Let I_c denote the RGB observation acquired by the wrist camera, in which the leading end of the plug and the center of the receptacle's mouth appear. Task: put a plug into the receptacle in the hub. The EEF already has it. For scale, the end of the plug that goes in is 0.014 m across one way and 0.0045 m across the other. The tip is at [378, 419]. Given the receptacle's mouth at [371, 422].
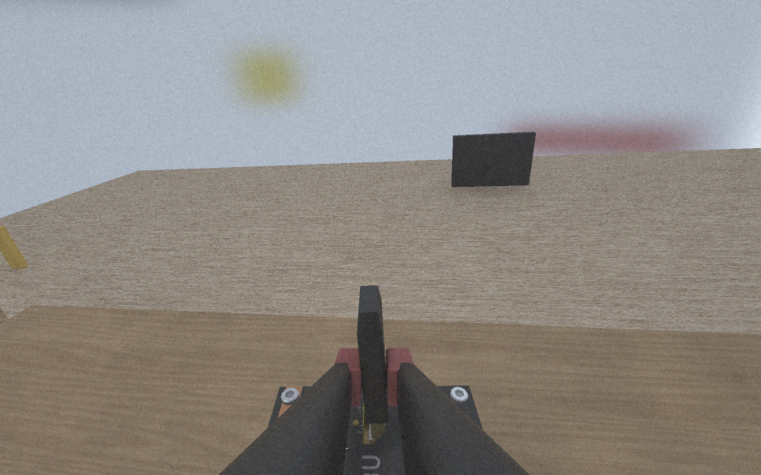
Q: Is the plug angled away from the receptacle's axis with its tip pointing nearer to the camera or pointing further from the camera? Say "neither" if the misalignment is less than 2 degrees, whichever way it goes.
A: Nearer
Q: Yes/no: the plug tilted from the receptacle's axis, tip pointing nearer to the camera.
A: Yes
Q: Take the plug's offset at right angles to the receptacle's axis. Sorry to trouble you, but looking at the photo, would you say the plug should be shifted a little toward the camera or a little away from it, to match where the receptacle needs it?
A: away
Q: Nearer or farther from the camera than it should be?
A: nearer
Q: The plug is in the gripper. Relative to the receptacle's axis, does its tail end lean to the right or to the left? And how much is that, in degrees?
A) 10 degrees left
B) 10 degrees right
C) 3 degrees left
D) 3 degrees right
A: C
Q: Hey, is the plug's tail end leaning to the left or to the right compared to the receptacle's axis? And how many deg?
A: Left, 3 degrees
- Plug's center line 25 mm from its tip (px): [373, 364]
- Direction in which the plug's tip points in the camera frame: [0.06, 0.92, 0.40]
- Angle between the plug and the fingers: 67 degrees
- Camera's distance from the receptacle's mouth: 13.5 cm
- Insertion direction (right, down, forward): [0.00, 0.90, 0.44]
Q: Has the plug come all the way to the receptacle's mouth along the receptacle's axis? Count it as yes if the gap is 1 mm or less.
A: No
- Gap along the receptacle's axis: 3.5 mm
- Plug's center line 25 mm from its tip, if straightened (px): [378, 367]
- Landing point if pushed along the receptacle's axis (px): [378, 426]
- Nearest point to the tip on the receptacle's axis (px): [371, 416]
